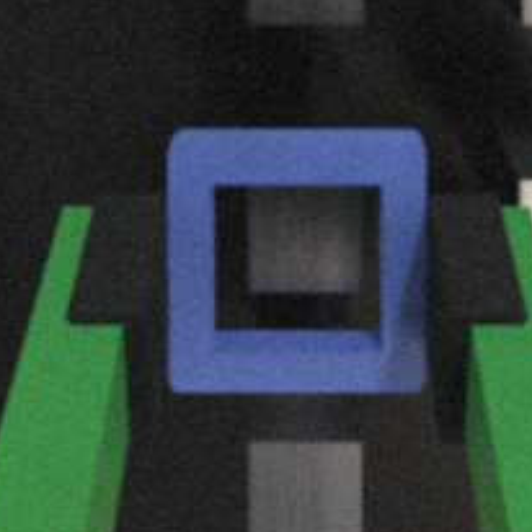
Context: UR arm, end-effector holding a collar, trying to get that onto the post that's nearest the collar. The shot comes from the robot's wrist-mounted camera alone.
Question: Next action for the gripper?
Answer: It's lined up and straight, so guide it straight on.
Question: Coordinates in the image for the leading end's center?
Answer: (296, 249)
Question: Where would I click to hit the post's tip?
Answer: (305, 236)
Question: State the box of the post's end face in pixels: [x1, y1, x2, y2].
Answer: [248, 180, 362, 291]
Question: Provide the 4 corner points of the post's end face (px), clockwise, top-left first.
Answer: (248, 180), (362, 181), (361, 291), (248, 291)
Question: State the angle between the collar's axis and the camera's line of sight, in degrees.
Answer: 24
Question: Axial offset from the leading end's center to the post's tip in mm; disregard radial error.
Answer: 2.1 mm
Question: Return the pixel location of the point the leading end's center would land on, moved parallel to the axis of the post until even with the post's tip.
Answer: (296, 240)
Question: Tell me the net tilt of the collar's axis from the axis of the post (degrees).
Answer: 0
